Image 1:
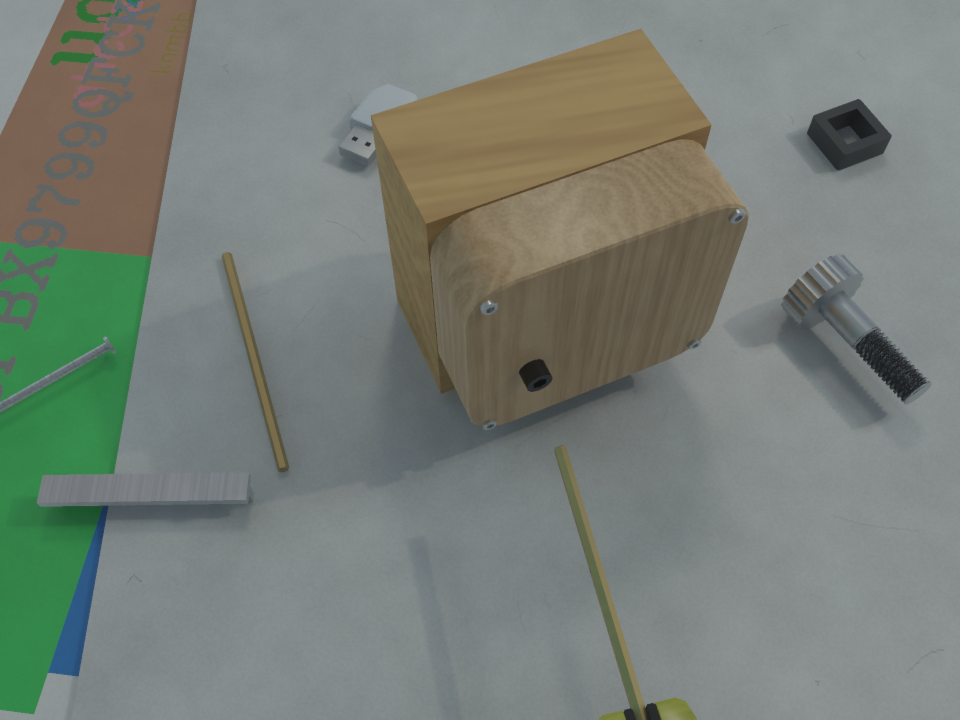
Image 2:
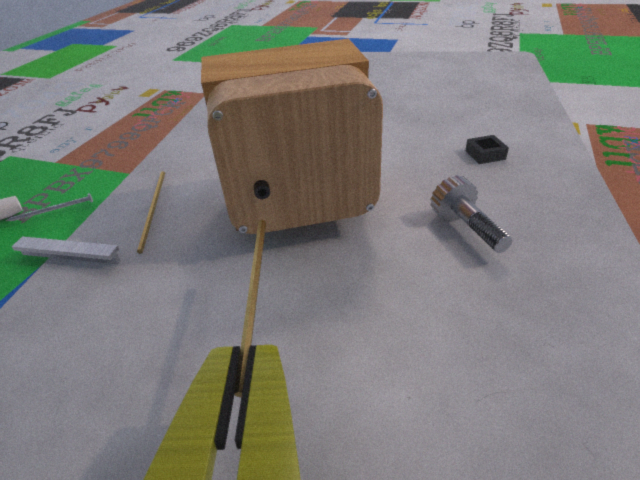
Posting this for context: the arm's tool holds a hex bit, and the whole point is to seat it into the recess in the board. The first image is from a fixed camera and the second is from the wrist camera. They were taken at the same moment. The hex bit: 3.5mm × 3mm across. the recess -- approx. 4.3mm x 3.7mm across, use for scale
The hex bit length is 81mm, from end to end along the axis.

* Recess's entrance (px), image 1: (539,383)
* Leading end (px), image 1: (559,448)
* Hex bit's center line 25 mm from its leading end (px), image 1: (587,539)
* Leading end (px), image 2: (262,222)
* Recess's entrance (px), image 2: (262,192)
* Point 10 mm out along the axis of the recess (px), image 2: (264,205)
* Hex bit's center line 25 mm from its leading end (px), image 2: (257,261)
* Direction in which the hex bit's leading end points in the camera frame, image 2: [-0.02, -0.64, 0.77]
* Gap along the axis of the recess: 17 mm
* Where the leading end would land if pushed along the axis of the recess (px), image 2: (258,200)
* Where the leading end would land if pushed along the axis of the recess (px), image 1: (531,393)
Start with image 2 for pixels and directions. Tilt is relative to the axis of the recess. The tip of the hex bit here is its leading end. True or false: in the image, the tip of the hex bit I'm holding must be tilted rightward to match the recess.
False
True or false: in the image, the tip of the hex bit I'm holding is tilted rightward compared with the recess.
True
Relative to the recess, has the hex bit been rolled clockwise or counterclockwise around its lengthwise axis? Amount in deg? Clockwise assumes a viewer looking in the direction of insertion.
Can't tell exactly from this view: probably between 7° clockwise and 29° counterclockwise. A closer look or another angle would help.
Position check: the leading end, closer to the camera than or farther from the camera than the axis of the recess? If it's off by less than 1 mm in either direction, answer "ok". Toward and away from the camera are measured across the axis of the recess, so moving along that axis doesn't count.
Farther
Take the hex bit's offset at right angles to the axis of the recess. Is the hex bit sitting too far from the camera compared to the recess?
Yes
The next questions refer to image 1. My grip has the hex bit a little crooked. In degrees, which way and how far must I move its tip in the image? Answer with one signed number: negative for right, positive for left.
10°
